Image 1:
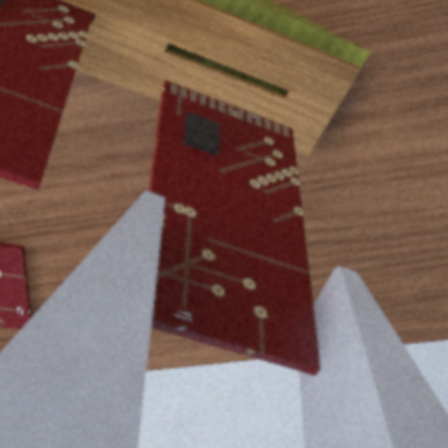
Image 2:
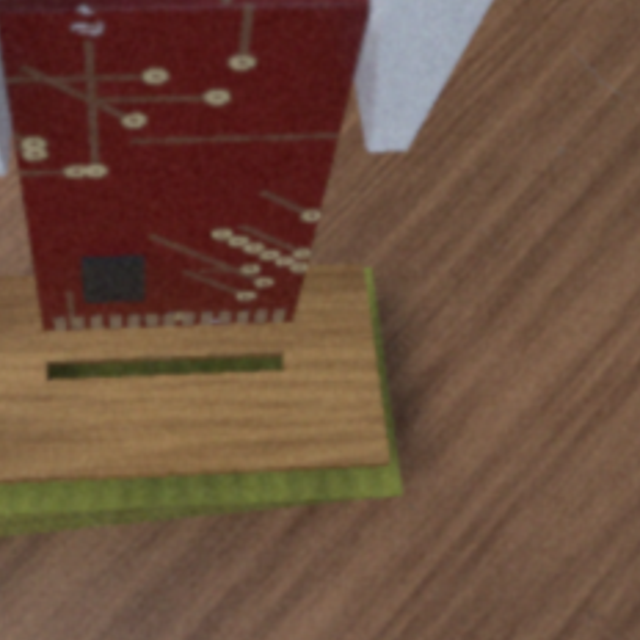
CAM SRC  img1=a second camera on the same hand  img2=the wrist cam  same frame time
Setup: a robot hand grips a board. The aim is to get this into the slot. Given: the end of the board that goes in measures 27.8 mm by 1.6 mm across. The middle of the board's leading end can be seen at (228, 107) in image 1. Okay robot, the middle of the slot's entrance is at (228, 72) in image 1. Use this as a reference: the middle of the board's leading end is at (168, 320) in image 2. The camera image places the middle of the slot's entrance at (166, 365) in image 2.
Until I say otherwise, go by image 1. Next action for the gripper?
It's lined up and straight, so push it straight in.
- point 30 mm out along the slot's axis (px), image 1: (229, 154)
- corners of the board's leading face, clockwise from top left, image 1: (165, 79), (292, 127), (289, 133), (162, 85)
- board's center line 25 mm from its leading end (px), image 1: (228, 184)
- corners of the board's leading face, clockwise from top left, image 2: (43, 318), (291, 309), (292, 323), (43, 332)
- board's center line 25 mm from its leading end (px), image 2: (173, 220)
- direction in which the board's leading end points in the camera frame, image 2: [-0.05, 0.57, 0.82]
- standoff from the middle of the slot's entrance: 14 mm
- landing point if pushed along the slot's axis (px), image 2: (166, 365)
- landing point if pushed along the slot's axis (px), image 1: (228, 72)
